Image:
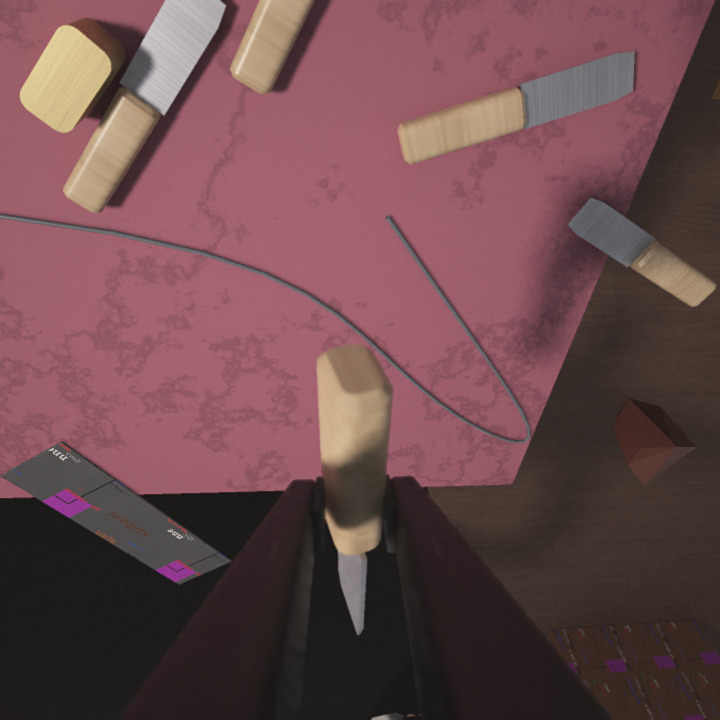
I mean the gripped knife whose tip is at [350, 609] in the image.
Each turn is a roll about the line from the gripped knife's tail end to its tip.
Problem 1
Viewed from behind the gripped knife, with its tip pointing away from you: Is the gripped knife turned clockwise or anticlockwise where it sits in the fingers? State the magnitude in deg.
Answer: Anticlockwise, 18°

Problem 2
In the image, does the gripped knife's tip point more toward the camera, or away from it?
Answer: Away

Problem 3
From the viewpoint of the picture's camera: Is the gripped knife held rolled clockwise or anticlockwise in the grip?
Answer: Anticlockwise

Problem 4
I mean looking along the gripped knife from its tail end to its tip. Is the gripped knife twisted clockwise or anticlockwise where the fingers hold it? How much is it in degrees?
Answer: Anticlockwise, 18°
